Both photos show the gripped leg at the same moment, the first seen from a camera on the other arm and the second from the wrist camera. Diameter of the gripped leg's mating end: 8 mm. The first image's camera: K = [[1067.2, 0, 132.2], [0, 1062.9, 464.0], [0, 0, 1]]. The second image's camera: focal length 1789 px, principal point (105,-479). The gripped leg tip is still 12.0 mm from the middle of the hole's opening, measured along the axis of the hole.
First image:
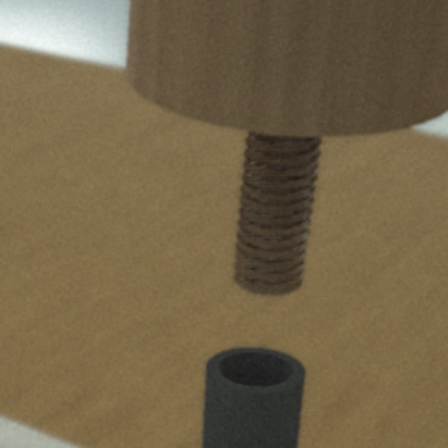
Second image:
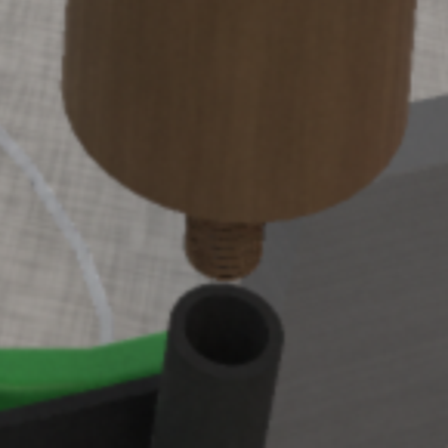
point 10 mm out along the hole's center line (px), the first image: (261,290)
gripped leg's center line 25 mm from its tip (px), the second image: (235,61)
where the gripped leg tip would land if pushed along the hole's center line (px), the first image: (259,377)
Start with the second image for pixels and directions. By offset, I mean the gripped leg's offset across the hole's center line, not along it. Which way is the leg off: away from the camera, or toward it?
toward
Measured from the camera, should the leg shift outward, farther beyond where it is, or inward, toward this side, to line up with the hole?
Outward
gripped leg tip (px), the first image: (267,281)
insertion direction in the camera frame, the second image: [-0.09, 0.90, 0.42]
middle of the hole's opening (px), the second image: (226,329)
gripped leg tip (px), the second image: (223,250)
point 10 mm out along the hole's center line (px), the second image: (238,257)
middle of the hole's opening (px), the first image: (255,368)
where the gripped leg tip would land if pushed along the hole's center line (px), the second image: (209,337)
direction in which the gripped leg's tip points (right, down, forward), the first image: [-0.02, 0.79, 0.61]
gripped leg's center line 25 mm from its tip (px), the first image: (293,48)
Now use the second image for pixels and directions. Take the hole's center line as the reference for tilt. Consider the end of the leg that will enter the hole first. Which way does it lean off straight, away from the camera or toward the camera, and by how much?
Away from the camera, 4°
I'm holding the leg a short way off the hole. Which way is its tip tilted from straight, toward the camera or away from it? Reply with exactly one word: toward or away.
away
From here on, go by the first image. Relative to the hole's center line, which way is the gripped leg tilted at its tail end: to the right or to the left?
right
